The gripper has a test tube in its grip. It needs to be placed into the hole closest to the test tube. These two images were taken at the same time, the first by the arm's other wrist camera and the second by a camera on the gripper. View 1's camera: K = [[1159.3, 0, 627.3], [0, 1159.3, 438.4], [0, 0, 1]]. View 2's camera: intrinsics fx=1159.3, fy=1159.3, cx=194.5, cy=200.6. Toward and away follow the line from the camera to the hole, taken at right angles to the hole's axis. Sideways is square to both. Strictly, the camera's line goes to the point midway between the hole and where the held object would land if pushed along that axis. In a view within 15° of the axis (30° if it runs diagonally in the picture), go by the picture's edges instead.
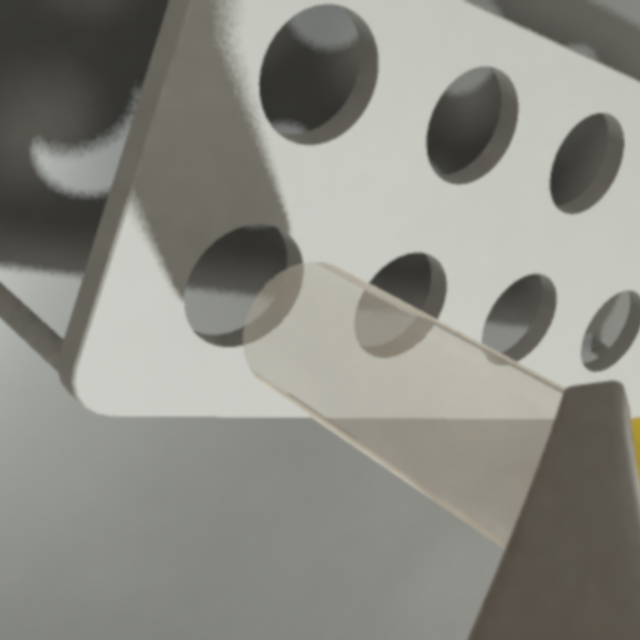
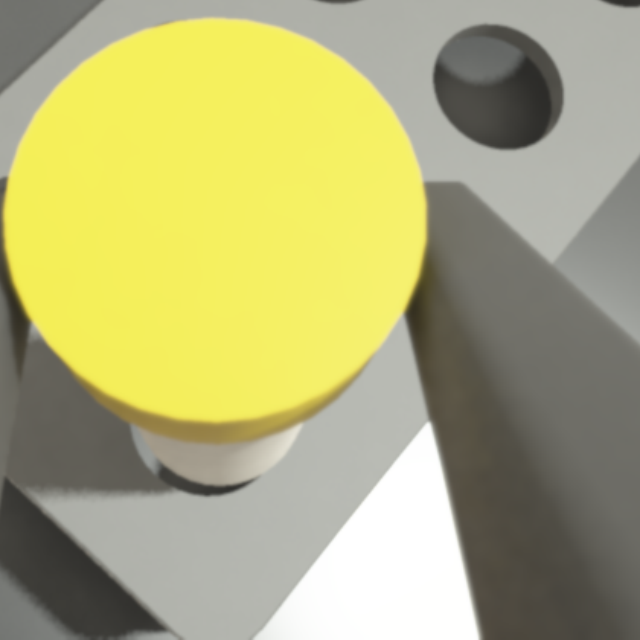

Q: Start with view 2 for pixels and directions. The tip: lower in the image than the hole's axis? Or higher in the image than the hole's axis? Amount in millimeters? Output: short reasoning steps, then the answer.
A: Tip at [219, 399], hole at [207, 416]
Gap along the axis ≈ 18.4 mm
Pushed straight in, it lands at [201, 415]
Its miss has a component of 0.2 px up in the image
Scale that way ≈ 6.17 px/mm
Offset = 0.2 / 6.17 = 0.0 mm
=> 0.0 mm
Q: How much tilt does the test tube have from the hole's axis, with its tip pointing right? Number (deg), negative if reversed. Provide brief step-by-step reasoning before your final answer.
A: Tip at [219, 399]
50 mm back along its center line: [217, 332]
If it were straight, that would be at [293, 333]
The difference has a component of 74.8 px left
At about 9.15 px/mm, that's 74.8 / 9.15 = 8.2 mm
Its tail end leans asin(8.2 / 50) = 9° that way, so its tip points right
=> 9
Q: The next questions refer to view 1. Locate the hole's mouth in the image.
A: [246, 287]
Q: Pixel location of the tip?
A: [303, 327]
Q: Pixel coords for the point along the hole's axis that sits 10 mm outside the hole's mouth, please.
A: [277, 310]
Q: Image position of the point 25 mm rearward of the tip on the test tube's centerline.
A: [385, 376]
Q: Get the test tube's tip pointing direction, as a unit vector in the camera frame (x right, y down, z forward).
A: [-0.71, -0.39, 0.59]
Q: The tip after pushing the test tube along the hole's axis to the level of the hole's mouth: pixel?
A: [244, 282]
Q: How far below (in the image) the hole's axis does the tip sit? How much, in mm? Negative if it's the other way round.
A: -0.5
